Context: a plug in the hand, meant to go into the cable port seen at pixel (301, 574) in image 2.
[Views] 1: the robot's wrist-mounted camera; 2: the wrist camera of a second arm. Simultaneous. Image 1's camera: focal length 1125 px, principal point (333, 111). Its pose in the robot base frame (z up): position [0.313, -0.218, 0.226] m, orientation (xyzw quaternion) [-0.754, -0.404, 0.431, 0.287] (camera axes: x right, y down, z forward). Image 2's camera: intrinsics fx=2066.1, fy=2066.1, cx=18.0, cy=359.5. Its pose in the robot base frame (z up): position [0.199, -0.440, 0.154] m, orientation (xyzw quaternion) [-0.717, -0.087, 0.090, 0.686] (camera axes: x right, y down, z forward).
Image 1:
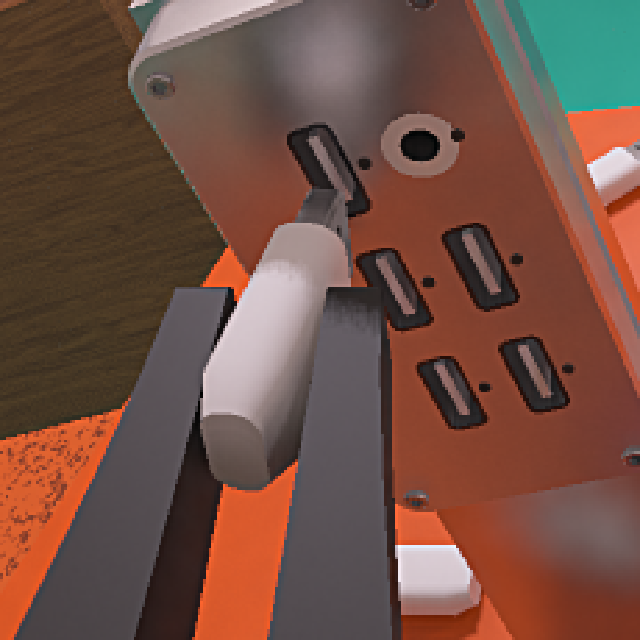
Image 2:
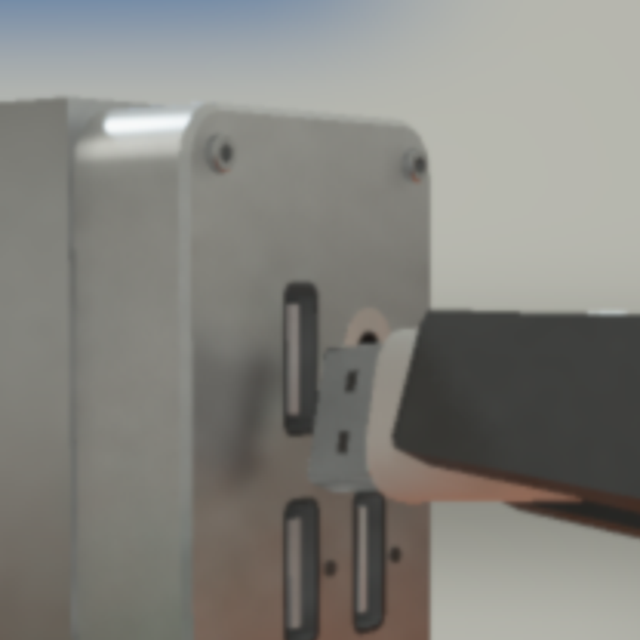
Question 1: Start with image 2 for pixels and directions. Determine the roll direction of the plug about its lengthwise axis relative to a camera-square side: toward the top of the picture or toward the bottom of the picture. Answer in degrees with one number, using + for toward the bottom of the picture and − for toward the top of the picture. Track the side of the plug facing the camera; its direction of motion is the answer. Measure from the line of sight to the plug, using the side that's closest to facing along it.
-17
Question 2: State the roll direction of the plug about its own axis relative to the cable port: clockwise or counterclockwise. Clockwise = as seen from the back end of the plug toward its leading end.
clockwise
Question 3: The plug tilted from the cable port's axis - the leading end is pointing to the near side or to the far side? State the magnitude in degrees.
far side, 7°
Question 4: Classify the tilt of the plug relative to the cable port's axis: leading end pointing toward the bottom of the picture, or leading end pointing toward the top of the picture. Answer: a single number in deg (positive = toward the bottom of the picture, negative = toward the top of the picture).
4
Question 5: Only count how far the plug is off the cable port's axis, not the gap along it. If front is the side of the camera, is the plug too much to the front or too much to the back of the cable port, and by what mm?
Too much to the front, 4 mm.
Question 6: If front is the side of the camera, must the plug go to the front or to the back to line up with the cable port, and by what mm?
To the back, 4 mm.
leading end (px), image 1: (331, 231)
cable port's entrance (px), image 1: (394, 290)
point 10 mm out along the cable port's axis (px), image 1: (389, 336)
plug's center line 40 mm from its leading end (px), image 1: (241, 439)
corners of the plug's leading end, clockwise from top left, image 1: (308, 186), (344, 189), (354, 274), (320, 271)
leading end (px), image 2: (330, 419)
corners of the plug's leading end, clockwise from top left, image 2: (323, 345), (354, 359), (336, 493), (305, 482)
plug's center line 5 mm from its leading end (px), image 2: (366, 417)
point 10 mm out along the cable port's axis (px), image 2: (378, 582)
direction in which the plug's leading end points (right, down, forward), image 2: [-0.66, 0.06, 0.74]
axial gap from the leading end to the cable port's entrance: 5 mm
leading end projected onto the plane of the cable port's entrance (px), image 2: (291, 417)
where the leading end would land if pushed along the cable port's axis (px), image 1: (335, 209)
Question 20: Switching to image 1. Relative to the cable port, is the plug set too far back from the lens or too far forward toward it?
Too far forward toward the lens, 14 mm.
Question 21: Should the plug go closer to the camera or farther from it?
Farther
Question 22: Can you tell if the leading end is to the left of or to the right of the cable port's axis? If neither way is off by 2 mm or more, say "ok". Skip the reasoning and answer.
left
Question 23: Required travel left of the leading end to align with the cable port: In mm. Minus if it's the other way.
-11
